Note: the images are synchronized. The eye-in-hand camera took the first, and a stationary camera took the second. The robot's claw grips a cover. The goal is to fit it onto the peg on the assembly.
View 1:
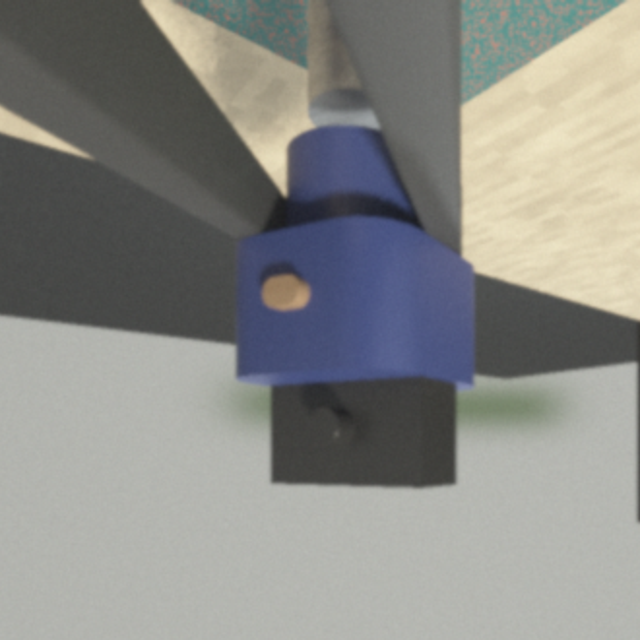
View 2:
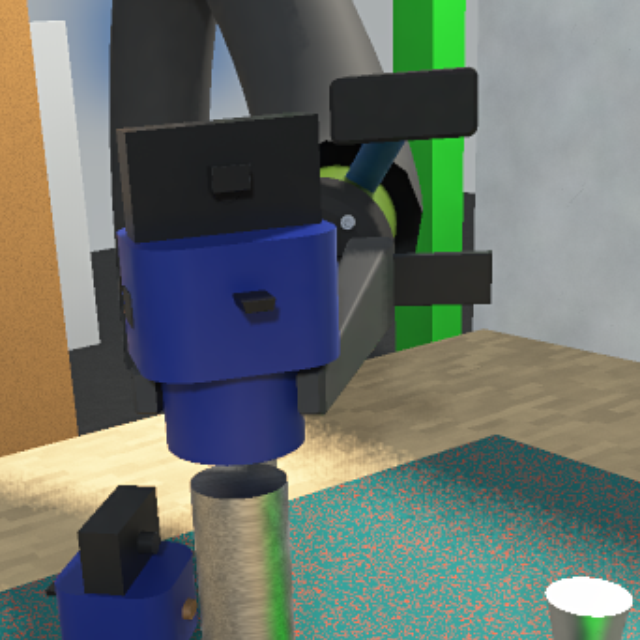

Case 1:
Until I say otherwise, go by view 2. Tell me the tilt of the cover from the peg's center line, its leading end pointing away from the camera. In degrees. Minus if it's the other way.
0
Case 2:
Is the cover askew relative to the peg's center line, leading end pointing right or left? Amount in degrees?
0°
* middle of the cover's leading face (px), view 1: [362, 164]
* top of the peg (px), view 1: [362, 121]
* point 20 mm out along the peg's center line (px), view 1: [362, 204]
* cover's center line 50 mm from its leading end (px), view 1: [362, 372]
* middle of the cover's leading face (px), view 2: [236, 441]
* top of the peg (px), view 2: [238, 480]
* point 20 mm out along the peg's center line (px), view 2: [233, 405]
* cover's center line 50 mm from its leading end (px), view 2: [223, 241]
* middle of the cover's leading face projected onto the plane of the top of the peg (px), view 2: [238, 480]
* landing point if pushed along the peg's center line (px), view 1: [362, 121]
